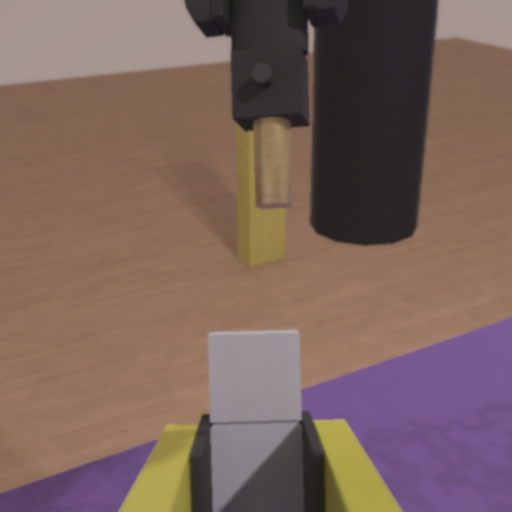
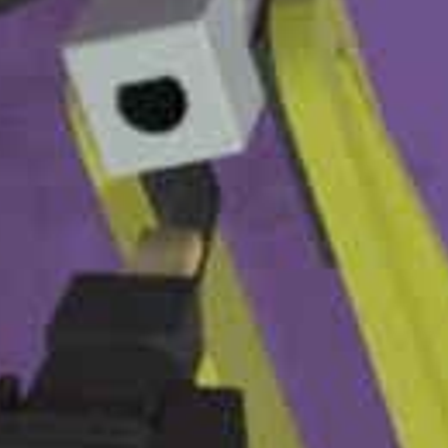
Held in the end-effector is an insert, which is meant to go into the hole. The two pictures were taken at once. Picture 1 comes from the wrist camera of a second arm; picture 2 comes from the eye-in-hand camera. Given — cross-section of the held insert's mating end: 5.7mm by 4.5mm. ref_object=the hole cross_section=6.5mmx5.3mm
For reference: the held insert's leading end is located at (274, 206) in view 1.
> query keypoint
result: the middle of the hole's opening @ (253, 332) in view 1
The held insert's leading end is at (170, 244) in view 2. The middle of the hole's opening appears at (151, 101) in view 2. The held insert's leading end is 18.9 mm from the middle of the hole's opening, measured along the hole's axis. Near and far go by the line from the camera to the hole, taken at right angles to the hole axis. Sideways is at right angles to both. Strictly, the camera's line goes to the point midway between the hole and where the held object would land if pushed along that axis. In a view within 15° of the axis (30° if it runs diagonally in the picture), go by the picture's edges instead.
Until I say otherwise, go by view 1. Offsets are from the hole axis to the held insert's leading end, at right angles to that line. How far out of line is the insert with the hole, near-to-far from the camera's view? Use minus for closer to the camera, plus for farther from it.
-6 mm

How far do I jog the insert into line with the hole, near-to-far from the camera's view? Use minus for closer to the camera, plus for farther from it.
+6 mm

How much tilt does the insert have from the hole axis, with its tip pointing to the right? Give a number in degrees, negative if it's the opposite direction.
0

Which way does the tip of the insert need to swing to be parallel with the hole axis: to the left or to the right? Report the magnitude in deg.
0 deg

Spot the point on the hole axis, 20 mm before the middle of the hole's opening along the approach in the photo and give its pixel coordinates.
(250, 207)

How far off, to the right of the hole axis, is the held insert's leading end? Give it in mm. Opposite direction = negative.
4

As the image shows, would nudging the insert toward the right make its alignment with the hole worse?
Yes

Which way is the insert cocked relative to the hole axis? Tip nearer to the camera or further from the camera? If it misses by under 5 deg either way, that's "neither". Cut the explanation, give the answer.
neither

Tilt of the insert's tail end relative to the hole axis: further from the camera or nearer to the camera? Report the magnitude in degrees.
0 deg

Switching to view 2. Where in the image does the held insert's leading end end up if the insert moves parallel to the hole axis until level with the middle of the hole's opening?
(208, 154)

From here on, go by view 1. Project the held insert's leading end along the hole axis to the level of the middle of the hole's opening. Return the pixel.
(277, 330)

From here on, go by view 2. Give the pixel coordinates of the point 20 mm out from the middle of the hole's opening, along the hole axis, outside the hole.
(105, 192)

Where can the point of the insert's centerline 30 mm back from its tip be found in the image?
(93, 423)

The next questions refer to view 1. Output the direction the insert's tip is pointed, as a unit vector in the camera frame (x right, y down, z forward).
[0.03, 1.00, 0.02]

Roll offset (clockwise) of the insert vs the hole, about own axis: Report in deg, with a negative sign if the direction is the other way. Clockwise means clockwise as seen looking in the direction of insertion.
14

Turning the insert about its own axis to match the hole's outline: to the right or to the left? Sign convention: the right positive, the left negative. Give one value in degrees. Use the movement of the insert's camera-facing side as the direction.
14
